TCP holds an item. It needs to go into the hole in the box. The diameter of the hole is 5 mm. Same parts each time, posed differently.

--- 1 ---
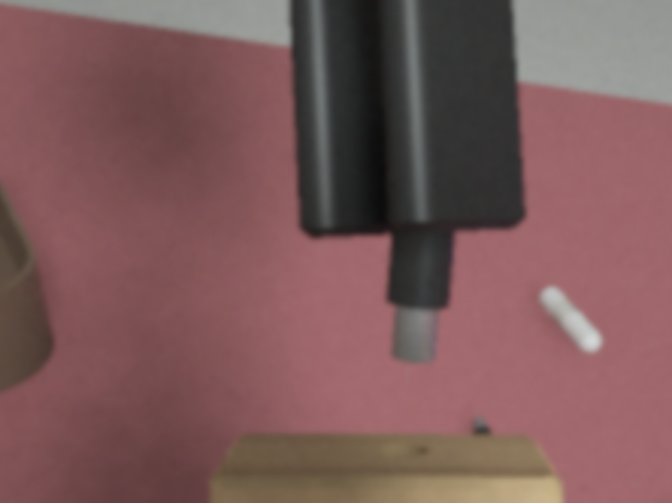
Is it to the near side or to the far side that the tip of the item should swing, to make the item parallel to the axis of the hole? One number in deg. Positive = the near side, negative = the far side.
4.8
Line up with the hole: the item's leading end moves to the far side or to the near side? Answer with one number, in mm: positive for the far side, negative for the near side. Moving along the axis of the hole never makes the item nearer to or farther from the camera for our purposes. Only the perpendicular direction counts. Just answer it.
-1.3
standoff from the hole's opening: 9.2 mm

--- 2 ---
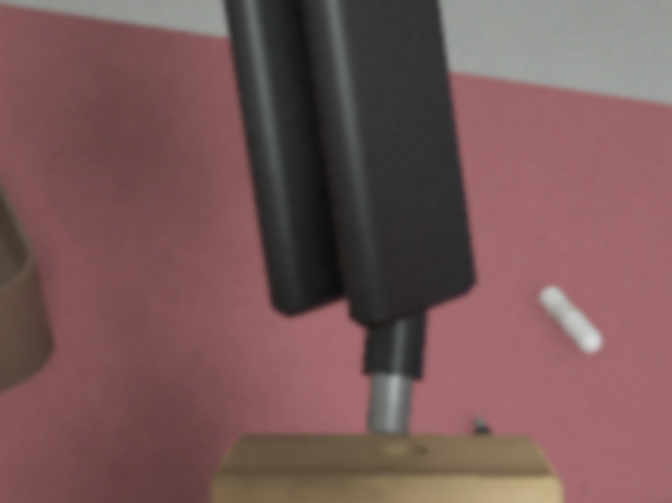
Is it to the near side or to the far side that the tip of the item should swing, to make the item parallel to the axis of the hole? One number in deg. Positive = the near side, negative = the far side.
-16.1
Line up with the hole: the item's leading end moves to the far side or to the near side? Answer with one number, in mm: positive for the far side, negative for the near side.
-1.7
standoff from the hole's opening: 1.2 mm

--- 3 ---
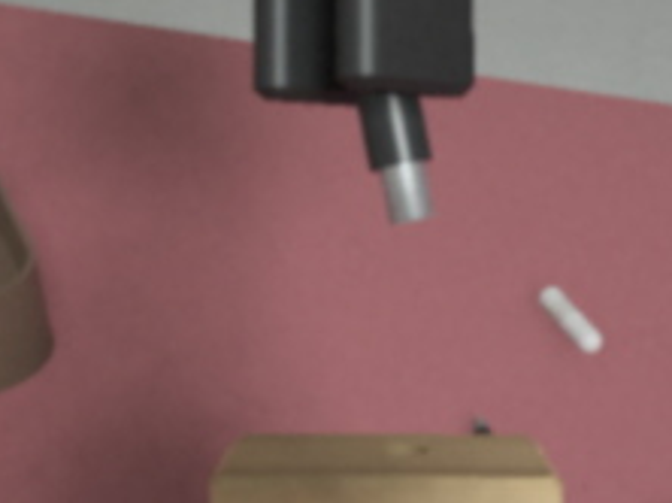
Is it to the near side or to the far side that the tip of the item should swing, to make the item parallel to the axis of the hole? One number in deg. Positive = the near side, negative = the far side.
-1.9
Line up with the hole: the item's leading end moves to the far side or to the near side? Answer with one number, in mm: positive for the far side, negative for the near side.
1.0
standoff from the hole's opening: 23.3 mm

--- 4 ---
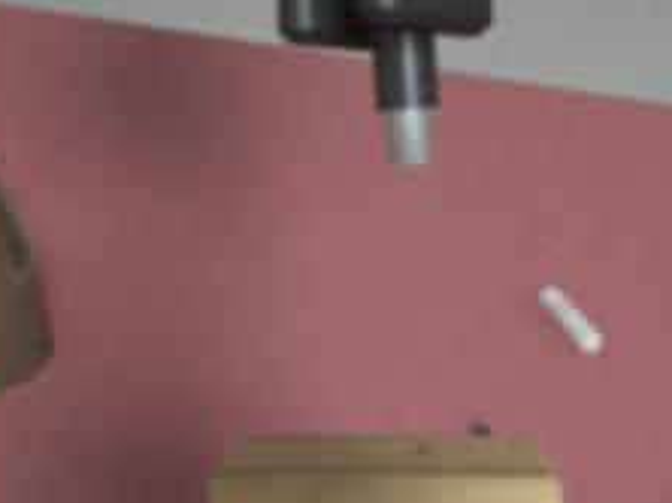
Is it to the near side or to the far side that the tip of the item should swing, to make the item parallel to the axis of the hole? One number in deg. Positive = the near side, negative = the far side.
4.1
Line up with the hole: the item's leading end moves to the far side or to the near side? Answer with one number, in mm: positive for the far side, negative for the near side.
-1.0
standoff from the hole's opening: 29.1 mm

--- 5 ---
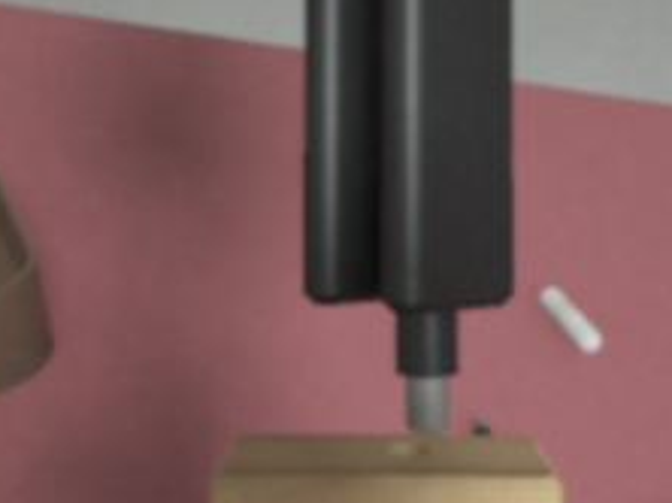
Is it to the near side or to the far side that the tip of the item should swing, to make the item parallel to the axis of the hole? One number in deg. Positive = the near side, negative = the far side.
-0.8
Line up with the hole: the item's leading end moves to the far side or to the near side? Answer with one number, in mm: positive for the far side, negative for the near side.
-2.3
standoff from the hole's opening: 1.7 mm

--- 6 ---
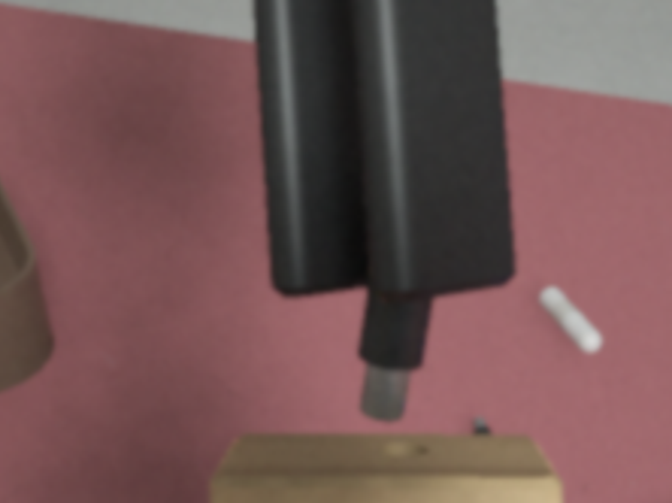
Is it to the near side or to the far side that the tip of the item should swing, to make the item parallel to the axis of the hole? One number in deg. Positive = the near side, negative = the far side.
10.3
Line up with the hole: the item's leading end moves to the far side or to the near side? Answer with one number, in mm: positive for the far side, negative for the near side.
1.8
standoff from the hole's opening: 4.2 mm

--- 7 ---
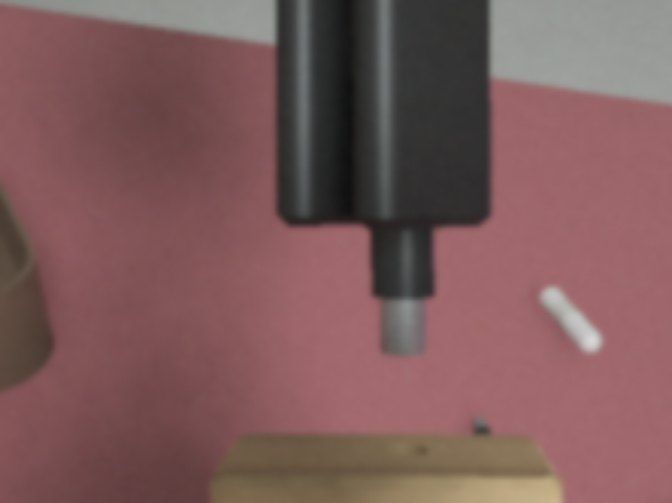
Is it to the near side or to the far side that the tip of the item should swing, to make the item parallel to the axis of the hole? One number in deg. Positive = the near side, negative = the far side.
0.0
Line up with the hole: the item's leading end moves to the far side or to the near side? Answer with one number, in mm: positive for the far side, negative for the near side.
0.0
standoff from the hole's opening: 9.9 mm

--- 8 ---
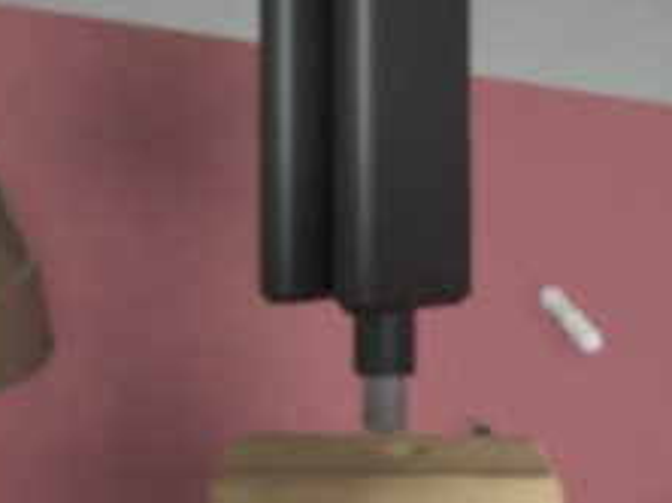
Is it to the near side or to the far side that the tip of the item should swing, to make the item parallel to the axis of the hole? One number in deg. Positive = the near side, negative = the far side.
0.0
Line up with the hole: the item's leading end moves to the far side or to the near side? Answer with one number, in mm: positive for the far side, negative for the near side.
-0.8
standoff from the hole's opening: 2.0 mm
